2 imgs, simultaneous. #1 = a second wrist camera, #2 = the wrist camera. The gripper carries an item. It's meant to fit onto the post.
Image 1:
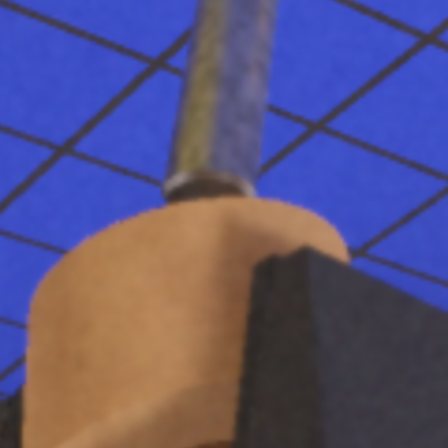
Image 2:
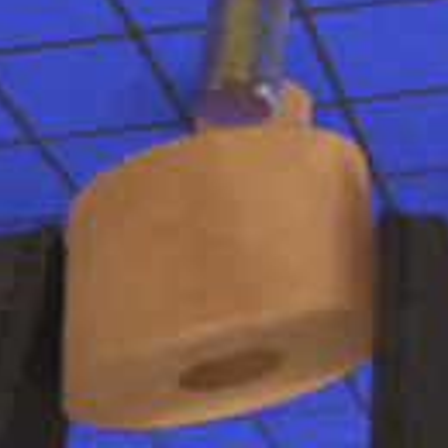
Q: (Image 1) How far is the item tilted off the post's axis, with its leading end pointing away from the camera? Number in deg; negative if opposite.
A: +5
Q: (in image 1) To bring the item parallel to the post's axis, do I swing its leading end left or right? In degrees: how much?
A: 11° right
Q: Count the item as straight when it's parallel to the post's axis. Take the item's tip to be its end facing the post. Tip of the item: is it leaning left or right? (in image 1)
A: Left.
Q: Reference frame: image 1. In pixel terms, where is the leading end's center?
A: (193, 288)
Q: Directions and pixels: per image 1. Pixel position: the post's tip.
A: (207, 200)
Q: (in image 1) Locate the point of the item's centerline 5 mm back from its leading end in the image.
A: (198, 366)
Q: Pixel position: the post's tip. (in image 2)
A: (233, 108)
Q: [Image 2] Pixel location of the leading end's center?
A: (221, 189)
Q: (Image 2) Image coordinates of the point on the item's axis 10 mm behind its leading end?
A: (230, 350)
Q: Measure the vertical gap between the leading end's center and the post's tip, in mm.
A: 6.0
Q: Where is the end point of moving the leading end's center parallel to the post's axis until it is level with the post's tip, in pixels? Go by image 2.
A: (233, 108)
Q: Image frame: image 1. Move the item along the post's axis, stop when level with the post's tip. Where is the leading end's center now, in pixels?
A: (207, 200)
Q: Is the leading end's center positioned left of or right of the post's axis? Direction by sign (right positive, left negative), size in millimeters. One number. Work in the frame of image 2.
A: 0.0
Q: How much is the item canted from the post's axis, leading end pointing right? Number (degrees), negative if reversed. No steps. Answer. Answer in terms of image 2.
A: -12
